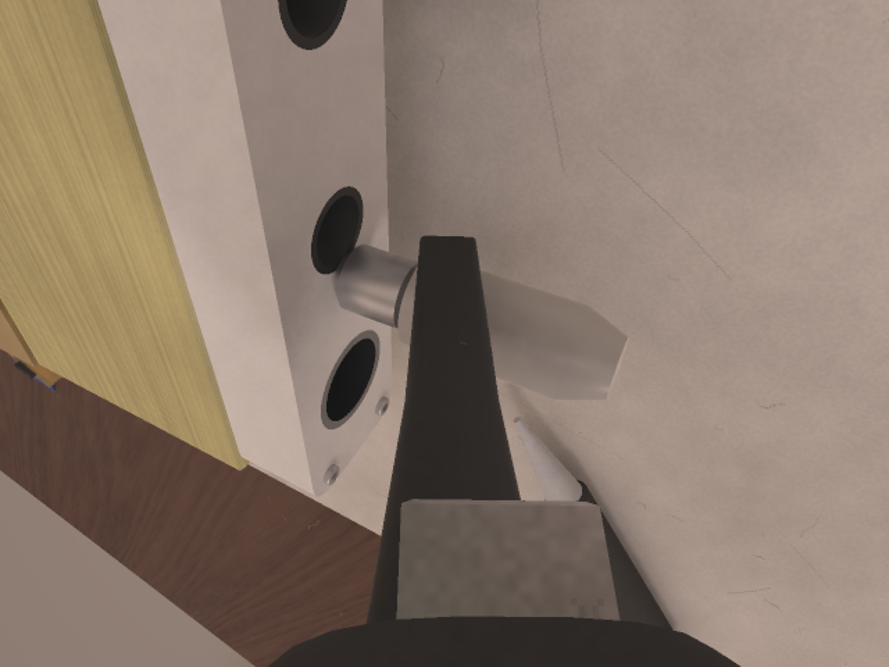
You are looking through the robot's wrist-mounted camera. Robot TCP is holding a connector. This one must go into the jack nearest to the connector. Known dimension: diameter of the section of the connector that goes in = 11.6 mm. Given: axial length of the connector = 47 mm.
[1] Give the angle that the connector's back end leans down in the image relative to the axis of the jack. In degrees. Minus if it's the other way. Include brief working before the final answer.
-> Leading end at x=346, y=274
30 mm back along its center line: x=510, y=331
If it were straight, that would be at x=507, y=338
The difference has a component of 8.1 px up in the image
At about 6.37 px/mm, that's 8.1 / 6.37 = 1.3 mm
Its back end leans asin(1.3 / 30) = 2° that way, so its leading end points down in the image
Answer: -2
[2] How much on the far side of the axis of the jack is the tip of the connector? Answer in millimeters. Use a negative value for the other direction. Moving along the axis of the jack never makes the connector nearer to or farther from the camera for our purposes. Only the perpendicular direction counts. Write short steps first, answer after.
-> Leading end at x=346, y=274, jack at x=338, y=231
Gap along the axis ≈ 0.3 mm
Pushed straight in, it lands at x=345, y=273
Its miss has a component of 21.4 px away from the camera
Scale that way ≈ 2.82 px/mm
Offset = 21.4 / 2.82 = 7.6 mm
Answer: 7.6
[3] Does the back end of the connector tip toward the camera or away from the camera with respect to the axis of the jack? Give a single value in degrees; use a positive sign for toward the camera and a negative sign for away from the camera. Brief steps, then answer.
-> If it were straight, the connector would be seen about 64° from end-on
It's seen about 64° from end-on
Its back end leans 64 - 64 = 0°
Answer: 0
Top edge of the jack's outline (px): x=351, y=196
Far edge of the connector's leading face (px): x=356, y=277
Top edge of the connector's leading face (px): x=354, y=251
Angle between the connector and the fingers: 64°
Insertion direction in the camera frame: [-0.88, -0.36, 0.30]
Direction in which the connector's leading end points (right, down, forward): [-0.90, -0.32, 0.29]
